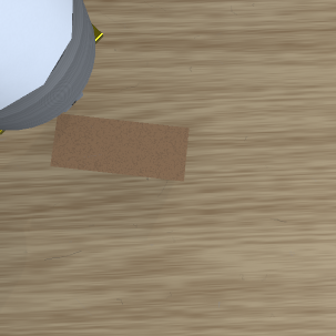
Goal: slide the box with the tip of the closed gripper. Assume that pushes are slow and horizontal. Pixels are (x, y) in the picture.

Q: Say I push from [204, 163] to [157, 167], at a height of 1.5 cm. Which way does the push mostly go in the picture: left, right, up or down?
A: left

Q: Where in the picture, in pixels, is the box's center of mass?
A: [122, 148]

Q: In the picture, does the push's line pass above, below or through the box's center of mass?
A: Below it

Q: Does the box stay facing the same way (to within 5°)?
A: No
